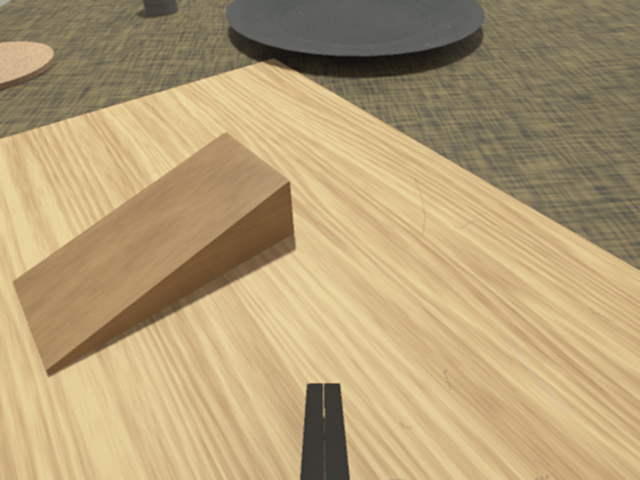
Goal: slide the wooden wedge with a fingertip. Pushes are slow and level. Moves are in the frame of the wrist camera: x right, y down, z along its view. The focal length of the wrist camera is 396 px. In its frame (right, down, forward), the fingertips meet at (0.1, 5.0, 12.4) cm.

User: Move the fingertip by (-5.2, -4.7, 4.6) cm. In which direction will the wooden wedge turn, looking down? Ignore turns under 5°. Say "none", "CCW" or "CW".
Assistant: none
